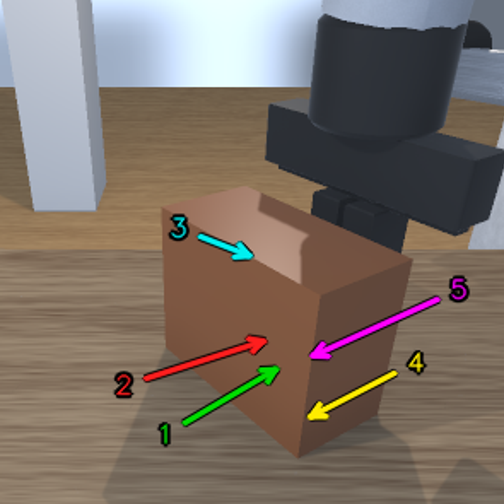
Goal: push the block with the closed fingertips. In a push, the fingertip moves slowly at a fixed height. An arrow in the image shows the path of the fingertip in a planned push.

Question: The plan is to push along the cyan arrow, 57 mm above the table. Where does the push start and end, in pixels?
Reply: From (200, 236) to (249, 255)

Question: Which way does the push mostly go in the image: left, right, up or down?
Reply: right

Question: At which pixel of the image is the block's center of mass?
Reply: (269, 310)

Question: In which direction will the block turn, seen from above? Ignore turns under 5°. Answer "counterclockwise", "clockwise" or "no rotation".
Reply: clockwise
